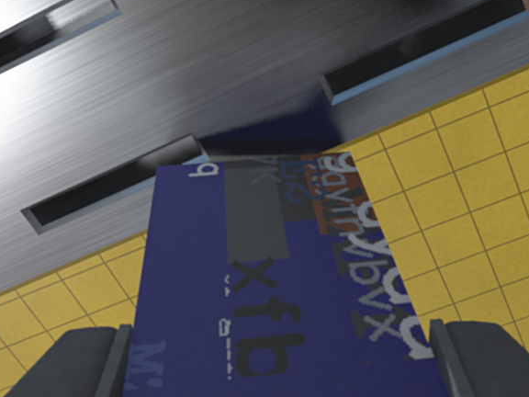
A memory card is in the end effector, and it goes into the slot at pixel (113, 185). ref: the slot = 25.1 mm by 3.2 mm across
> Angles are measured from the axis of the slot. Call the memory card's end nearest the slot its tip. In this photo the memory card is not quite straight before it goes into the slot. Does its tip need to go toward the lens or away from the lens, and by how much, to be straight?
Away from the lens, 5°

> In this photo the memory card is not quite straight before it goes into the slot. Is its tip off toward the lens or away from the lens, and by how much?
Toward the lens, 5°

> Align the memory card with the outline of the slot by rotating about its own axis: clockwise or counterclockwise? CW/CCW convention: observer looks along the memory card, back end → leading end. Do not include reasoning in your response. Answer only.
Counterclockwise

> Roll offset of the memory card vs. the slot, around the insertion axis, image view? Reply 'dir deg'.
cw 24

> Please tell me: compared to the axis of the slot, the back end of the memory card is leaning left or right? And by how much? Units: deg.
Right, 6°

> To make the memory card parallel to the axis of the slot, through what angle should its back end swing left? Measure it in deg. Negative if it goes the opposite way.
6

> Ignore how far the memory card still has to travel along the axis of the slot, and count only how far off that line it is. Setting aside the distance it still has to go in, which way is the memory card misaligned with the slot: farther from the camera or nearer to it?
Nearer
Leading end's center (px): (254, 164)
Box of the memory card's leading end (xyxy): [157, 150, 349, 179]
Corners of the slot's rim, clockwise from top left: (26, 212), (190, 137), (202, 157), (40, 230)
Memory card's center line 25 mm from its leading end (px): (279, 362)
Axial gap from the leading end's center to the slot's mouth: 2.3 mm
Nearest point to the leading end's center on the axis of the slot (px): (108, 195)
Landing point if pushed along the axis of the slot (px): (254, 155)
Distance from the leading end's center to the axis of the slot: 19.2 mm
